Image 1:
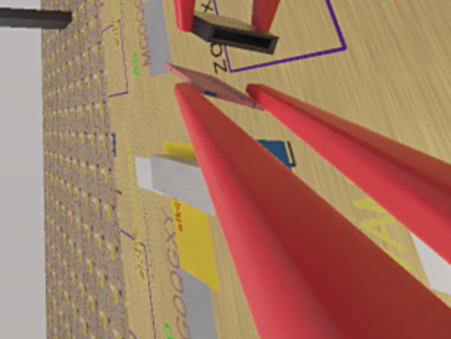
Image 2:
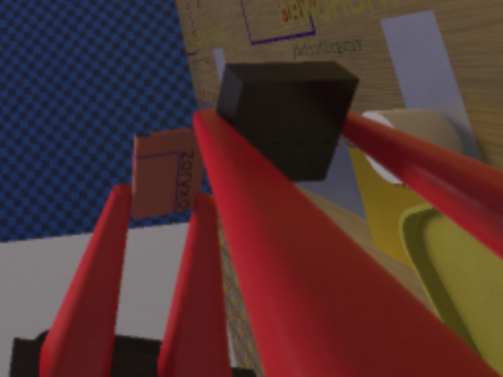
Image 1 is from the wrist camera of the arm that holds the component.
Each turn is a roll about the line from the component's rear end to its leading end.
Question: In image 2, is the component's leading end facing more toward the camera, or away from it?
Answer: toward

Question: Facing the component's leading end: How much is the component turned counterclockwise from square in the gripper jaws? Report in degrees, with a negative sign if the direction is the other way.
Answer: 16

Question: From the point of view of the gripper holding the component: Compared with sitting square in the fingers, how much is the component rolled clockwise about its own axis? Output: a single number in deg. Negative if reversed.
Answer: 16
